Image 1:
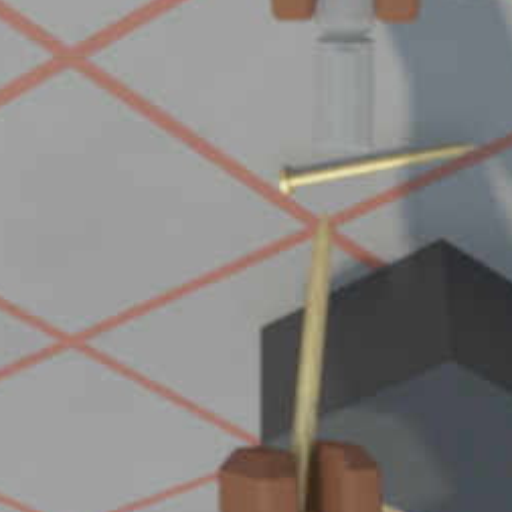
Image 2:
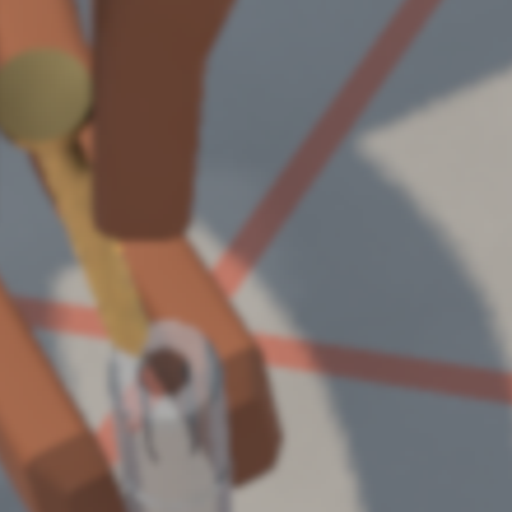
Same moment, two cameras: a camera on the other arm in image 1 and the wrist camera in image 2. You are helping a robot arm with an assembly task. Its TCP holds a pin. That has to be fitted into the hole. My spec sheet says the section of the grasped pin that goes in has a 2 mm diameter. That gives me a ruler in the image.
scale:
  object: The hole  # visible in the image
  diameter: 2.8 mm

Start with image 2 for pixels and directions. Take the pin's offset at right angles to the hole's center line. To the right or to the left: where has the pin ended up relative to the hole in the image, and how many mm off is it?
To the left, 1.2 mm
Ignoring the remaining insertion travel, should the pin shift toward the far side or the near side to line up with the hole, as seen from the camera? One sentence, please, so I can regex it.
It should shift toward the far side.
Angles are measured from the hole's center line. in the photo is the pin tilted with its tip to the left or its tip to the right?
right
